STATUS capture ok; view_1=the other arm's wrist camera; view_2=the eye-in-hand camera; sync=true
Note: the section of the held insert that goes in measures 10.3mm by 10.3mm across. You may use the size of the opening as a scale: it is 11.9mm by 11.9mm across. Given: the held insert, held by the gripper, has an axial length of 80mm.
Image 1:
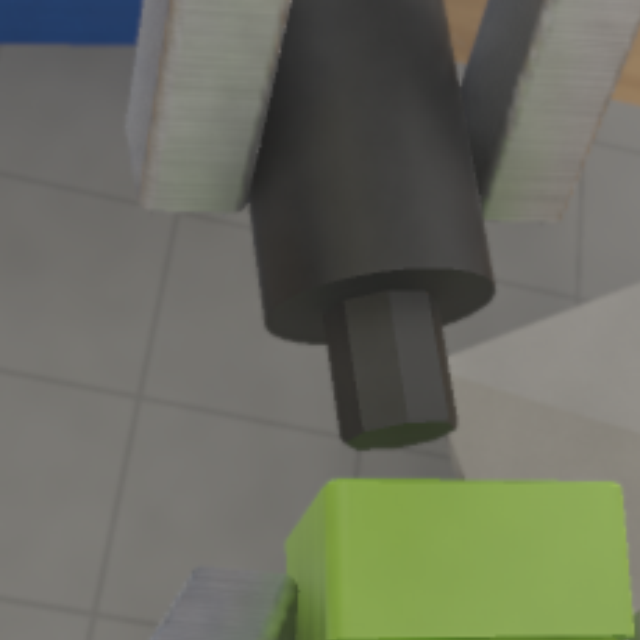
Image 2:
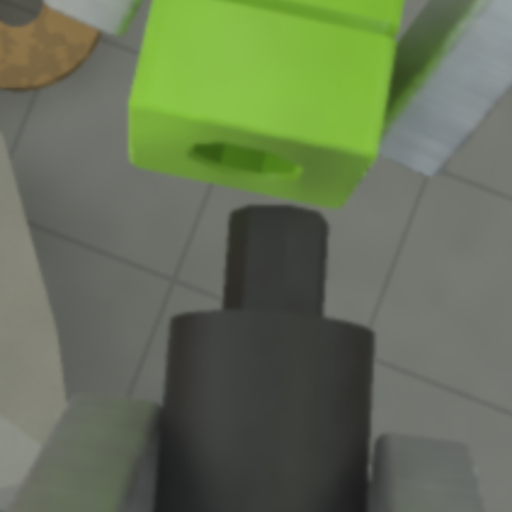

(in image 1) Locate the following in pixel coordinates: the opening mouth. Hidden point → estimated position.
(444, 512)
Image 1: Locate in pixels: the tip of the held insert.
(400, 436)
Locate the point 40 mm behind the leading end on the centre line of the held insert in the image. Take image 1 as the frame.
(340, 48)
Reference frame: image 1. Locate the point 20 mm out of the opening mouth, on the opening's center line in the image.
(435, 312)
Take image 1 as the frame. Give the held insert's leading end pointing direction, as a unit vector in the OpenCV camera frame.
[0.16, 0.94, -0.30]
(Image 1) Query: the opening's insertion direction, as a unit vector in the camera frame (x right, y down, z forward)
[0.04, 0.94, -0.35]
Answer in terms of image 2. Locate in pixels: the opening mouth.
(243, 162)
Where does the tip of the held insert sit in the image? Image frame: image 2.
(279, 215)
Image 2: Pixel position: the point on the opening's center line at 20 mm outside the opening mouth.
(208, 335)
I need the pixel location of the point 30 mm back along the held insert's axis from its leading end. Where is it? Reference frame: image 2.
(261, 497)
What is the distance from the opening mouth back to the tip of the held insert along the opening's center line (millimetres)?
6.1 mm
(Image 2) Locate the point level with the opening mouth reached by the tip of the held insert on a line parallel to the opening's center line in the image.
(289, 162)
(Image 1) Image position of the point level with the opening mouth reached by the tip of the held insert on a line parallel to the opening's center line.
(402, 502)
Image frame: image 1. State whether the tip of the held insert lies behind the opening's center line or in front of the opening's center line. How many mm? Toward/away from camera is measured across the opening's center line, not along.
in front, 5.2 mm
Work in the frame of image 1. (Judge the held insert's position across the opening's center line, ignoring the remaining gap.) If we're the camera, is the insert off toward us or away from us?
toward us
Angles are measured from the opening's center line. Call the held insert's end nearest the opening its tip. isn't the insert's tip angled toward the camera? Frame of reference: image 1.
no
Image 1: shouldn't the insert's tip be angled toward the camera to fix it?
yes
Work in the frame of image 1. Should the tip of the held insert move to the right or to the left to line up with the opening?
right
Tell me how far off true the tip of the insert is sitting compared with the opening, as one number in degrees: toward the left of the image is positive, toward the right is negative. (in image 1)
-7°
